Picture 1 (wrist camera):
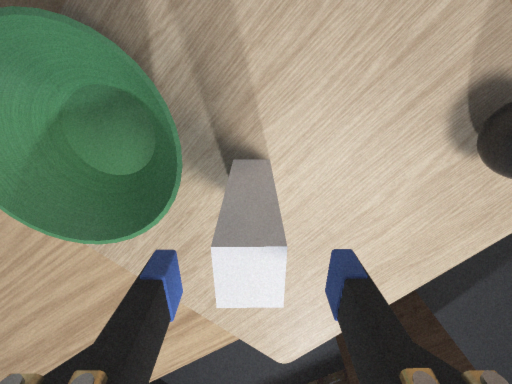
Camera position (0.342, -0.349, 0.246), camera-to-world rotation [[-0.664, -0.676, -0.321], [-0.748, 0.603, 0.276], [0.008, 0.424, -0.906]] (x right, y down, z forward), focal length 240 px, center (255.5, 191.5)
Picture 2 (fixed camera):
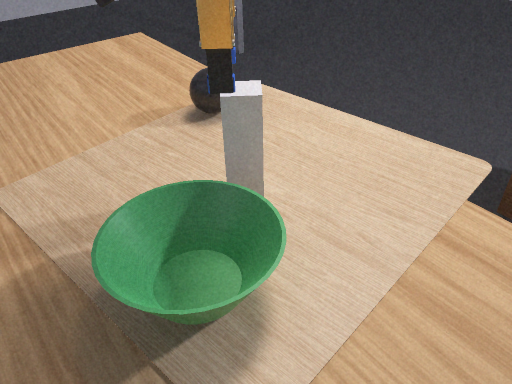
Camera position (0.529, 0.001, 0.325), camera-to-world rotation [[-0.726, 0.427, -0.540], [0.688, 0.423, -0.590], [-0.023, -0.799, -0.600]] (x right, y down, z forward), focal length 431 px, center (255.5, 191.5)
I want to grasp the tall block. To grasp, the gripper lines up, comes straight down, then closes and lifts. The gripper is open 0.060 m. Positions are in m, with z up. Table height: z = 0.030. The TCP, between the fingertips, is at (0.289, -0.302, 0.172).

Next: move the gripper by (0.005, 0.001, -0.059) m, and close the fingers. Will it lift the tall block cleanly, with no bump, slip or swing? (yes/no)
yes

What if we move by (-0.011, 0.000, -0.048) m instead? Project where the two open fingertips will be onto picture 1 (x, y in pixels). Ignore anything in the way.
(216, 224) and (315, 224)

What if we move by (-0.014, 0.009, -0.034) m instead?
(205, 251) and (311, 251)

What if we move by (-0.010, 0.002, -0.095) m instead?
(222, 192) and (298, 192)

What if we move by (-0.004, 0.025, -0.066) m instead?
(188, 224) and (275, 223)

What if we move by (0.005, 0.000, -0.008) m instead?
(175, 251) and (315, 250)

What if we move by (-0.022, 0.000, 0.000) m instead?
(218, 300) and (355, 299)

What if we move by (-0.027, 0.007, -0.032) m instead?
(224, 264) and (328, 263)

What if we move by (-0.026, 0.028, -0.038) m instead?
(199, 273) and (296, 273)
